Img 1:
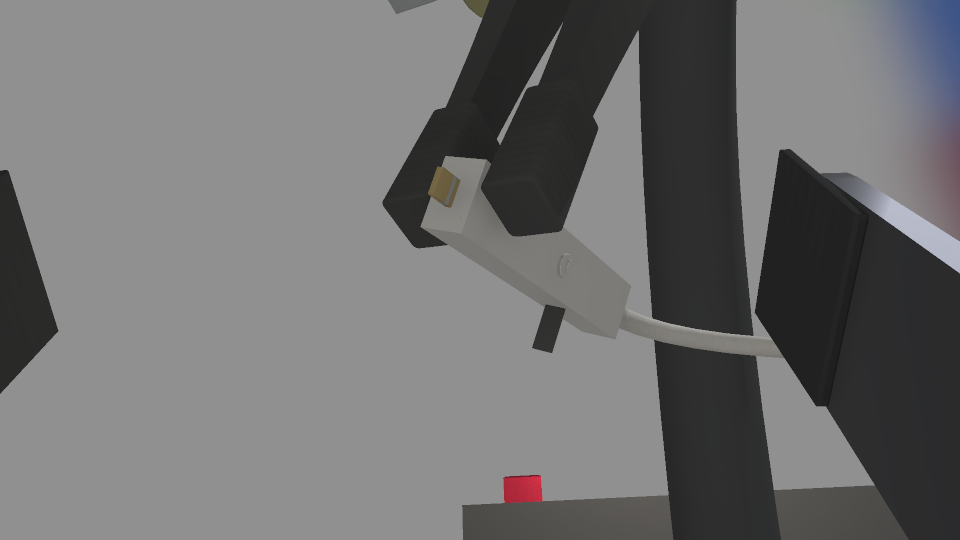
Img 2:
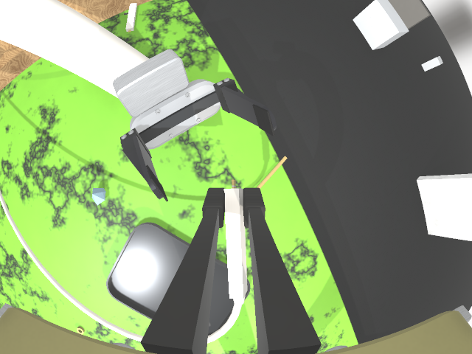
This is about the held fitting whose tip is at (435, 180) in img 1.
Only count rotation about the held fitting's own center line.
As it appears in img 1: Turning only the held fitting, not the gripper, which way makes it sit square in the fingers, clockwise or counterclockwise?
Counterclockwise

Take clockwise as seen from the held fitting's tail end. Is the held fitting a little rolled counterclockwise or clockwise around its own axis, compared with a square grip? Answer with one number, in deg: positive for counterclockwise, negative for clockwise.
13
